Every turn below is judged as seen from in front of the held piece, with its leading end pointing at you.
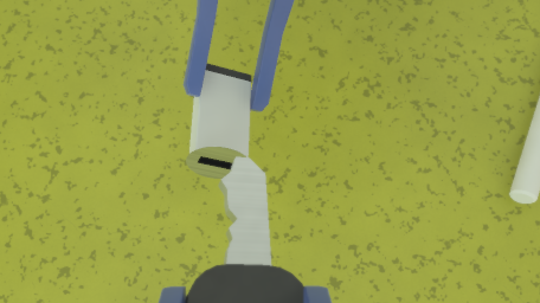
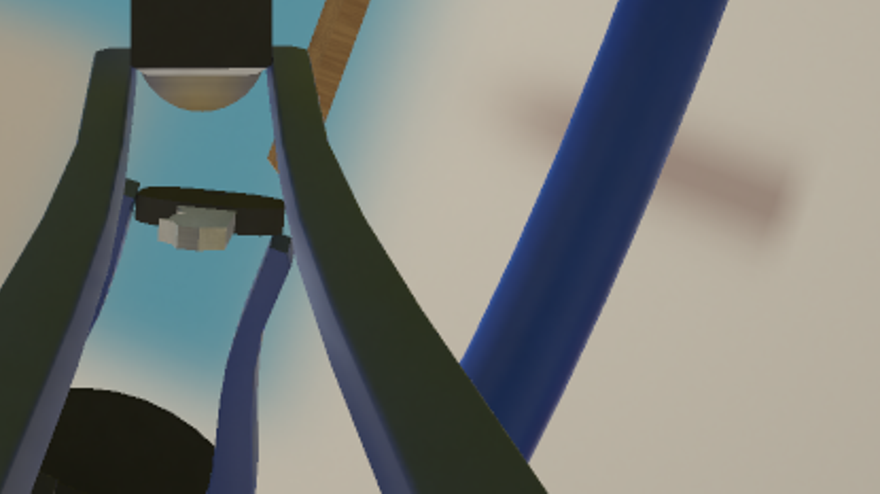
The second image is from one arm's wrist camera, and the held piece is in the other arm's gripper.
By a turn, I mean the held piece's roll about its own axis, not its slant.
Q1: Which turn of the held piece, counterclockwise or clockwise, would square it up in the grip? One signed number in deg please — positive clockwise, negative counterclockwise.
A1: 14
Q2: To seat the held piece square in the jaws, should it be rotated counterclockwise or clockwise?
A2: Clockwise
